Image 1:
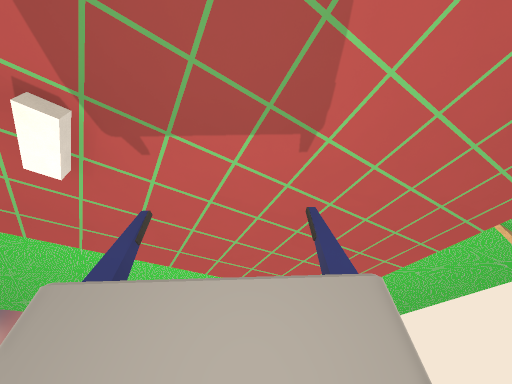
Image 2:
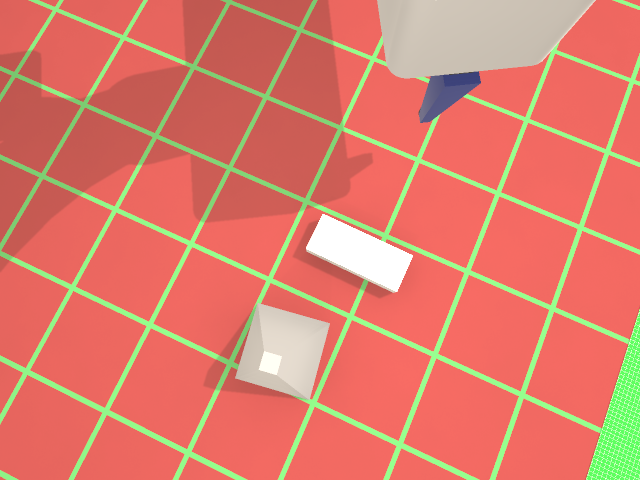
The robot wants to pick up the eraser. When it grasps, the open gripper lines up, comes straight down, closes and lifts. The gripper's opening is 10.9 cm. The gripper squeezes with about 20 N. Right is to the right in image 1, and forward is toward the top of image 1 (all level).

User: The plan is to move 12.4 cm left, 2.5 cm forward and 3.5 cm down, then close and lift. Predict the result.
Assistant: It's held firmly, and lifts cleanly.
